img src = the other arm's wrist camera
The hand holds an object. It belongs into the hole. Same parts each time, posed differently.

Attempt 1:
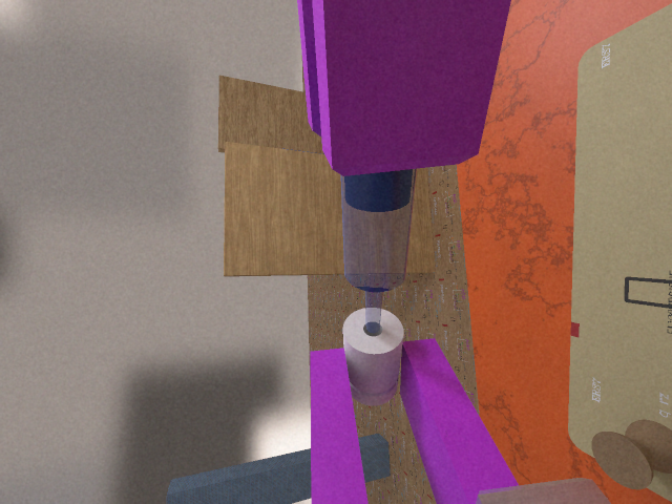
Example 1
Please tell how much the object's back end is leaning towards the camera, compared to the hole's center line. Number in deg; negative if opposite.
0
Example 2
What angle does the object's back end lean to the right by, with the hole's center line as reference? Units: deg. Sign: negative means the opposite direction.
0
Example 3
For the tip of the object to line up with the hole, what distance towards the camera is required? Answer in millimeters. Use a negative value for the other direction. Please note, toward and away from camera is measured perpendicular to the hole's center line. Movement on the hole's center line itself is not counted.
0.0
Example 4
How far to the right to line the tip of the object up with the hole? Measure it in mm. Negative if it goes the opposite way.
0.0
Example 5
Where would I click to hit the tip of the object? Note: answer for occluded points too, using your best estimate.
(372, 327)
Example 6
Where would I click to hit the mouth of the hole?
(372, 328)
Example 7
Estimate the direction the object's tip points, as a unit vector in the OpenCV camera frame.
[0.05, 0.83, 0.56]
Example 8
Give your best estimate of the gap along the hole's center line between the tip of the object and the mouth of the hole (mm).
0.4 mm

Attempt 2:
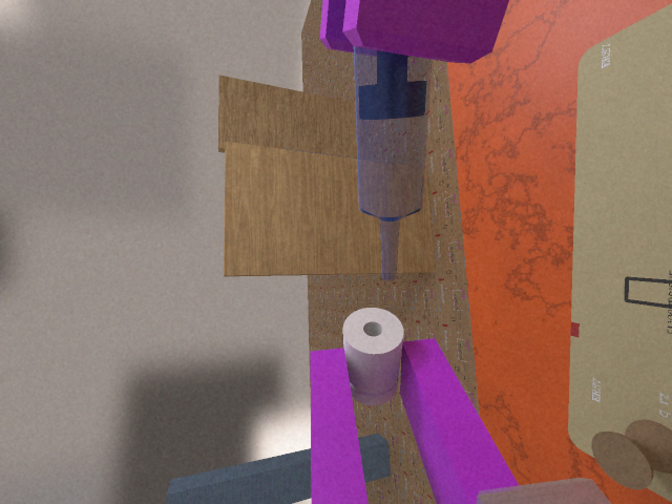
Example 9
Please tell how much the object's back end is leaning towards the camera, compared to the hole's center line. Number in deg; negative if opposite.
-7
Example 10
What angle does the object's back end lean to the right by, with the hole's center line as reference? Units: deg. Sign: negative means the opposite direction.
-2
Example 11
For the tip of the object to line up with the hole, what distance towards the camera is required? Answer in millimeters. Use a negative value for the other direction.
5.4
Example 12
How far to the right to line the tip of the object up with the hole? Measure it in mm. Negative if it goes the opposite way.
-3.7
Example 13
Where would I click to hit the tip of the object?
(389, 277)
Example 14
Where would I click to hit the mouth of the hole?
(372, 328)
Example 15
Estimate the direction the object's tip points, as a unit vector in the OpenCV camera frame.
[0.07, 0.89, 0.45]
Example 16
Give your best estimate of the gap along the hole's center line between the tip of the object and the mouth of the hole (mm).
14.6 mm
